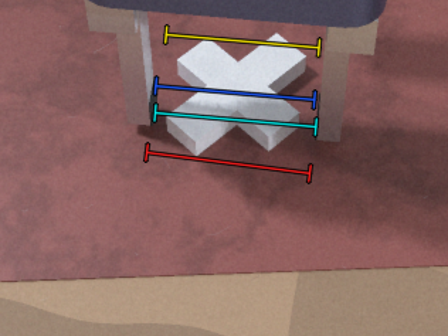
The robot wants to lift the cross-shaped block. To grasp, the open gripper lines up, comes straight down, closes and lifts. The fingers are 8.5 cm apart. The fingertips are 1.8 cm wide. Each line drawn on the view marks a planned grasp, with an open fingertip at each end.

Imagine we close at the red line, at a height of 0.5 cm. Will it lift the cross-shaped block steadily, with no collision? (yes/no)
no
